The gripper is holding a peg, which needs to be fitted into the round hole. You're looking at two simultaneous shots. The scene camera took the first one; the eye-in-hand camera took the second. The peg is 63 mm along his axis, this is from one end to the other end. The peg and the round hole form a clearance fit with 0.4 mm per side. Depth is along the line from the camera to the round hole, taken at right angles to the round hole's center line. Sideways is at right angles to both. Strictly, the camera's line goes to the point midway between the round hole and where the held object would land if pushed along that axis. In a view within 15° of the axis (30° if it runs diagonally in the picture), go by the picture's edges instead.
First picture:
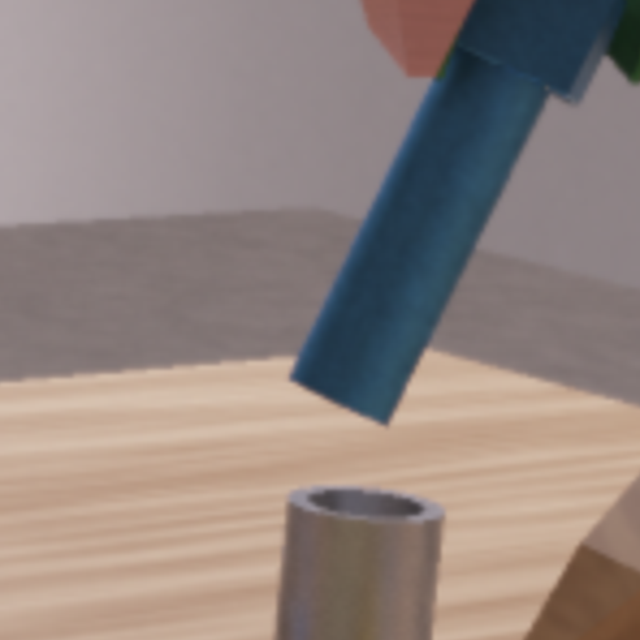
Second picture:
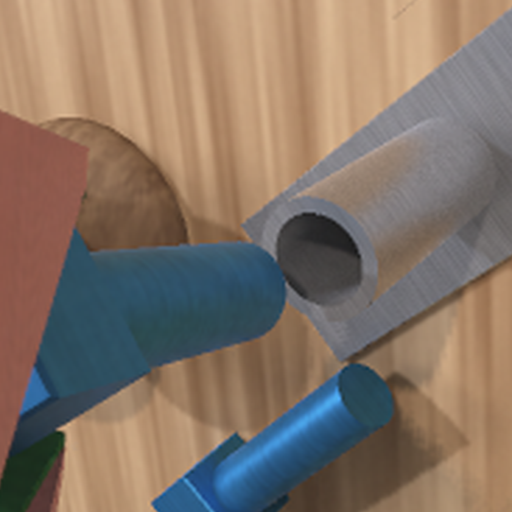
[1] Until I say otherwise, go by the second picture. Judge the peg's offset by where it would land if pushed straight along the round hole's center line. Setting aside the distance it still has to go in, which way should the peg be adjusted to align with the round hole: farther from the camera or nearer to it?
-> Nearer
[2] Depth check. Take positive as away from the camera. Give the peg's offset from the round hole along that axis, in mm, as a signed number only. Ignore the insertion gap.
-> +5
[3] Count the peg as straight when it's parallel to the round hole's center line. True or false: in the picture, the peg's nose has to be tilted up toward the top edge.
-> True
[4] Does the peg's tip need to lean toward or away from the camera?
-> It needs to lean toward the camera.
